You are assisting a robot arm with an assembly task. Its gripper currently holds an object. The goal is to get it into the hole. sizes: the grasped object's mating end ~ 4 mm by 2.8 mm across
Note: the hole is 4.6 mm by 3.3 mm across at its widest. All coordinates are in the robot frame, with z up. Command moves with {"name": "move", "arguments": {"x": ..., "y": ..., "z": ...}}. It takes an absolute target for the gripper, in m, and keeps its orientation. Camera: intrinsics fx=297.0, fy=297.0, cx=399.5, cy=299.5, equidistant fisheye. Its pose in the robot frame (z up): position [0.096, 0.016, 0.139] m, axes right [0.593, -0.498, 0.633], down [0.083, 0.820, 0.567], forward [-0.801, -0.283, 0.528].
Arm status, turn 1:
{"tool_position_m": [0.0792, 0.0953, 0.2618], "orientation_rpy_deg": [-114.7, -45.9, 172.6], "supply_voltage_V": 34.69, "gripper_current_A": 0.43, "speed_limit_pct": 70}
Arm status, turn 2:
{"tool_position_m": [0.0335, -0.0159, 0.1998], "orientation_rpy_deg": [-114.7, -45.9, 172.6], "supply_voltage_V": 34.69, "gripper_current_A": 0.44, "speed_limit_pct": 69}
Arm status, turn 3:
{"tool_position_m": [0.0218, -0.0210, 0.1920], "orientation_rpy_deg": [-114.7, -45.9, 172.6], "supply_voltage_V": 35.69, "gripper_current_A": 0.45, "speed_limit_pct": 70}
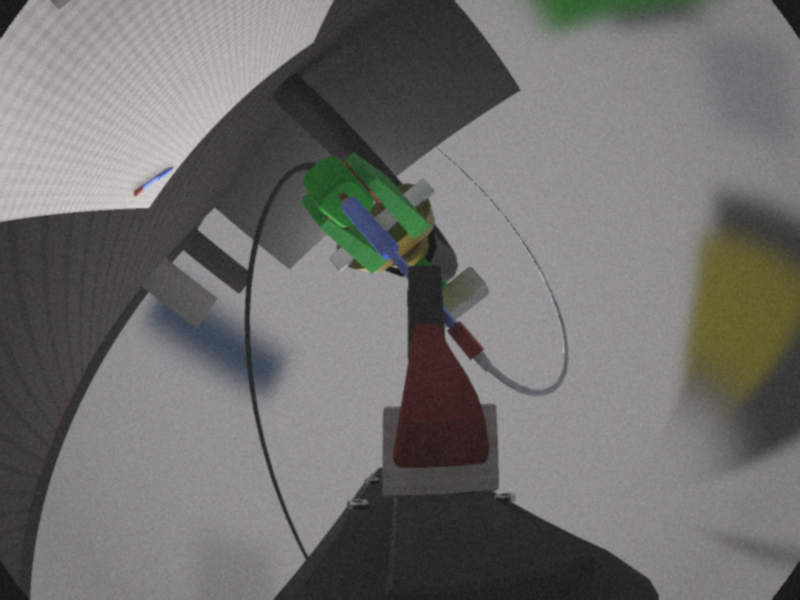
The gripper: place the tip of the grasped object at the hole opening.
{"name": "move", "arguments": {"x": 0.0174, "y": -0.0232, "z": 0.1944}}

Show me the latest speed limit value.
70%

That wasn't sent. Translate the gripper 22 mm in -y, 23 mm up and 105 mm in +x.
{"name": "move", "arguments": {"x": 0.1268, "y": -0.0430, "z": 0.2150}}

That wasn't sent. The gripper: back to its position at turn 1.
{"name": "move", "arguments": {"x": 0.0792, "y": 0.0953, "z": 0.2618}}
